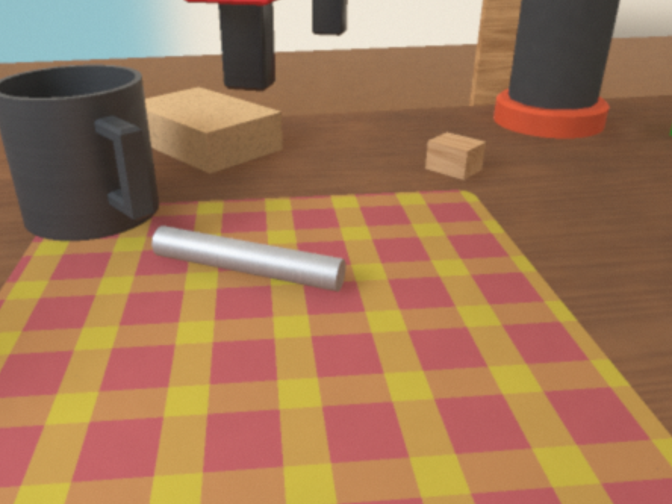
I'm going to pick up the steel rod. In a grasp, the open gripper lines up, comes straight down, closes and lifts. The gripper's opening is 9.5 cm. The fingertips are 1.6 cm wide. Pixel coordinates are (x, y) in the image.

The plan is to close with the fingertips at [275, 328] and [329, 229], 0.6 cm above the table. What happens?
It's held firmly, and lifts cleanly.
